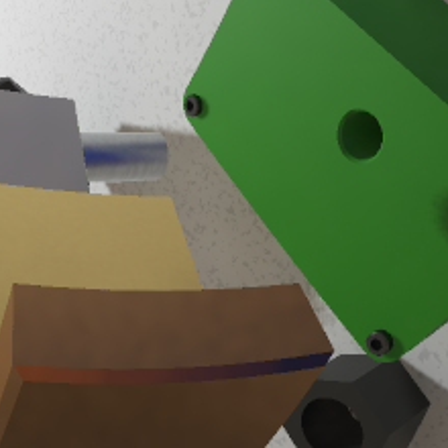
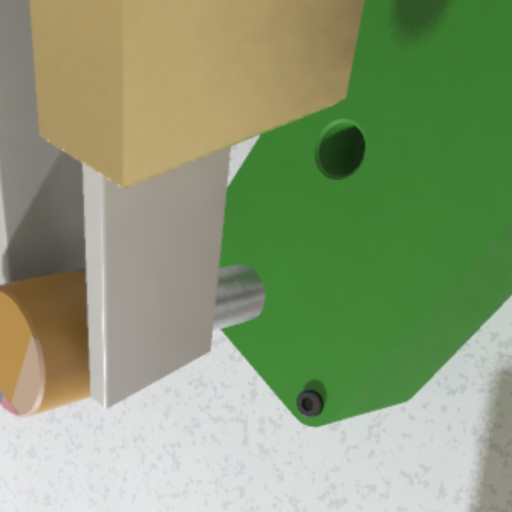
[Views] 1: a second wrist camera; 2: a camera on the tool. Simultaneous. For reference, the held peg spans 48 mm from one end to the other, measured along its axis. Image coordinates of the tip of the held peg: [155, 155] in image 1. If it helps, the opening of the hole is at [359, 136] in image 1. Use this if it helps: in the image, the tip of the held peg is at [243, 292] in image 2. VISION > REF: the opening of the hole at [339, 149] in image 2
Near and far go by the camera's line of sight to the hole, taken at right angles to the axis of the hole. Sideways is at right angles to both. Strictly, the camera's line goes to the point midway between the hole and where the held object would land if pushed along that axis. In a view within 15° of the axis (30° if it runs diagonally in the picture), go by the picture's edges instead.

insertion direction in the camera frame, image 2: [0.73, -0.11, 0.68]
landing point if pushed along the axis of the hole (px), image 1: [265, 130]
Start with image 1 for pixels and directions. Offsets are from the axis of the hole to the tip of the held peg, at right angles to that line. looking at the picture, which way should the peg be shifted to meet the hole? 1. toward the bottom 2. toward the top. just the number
1
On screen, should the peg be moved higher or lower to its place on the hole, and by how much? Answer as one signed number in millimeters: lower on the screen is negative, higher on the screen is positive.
-7.7 mm
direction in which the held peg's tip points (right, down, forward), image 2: [0.79, -0.24, 0.57]
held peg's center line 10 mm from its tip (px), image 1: [109, 157]
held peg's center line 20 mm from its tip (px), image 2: [156, 314]
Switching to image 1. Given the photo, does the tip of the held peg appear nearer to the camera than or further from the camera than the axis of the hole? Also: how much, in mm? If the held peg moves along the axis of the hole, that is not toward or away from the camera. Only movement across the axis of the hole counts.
further, 25.5 mm
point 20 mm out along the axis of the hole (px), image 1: [289, 161]
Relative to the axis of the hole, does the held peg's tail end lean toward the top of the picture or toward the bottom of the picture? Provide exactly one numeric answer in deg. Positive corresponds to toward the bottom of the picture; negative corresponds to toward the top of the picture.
-8.4
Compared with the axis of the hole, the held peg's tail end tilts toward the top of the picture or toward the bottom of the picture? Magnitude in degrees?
up, 8.4°
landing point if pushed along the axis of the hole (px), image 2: [335, 285]
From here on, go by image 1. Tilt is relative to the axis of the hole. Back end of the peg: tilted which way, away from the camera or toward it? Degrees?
Away from the camera, 5.8°
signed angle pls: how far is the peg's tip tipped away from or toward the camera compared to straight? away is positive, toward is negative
-5.8°
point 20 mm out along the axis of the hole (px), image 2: [279, 141]
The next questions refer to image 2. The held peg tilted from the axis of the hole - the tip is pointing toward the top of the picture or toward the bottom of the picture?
up
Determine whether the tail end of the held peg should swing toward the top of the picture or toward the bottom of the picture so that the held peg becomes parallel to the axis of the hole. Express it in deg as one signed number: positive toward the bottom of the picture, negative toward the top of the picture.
-8.3
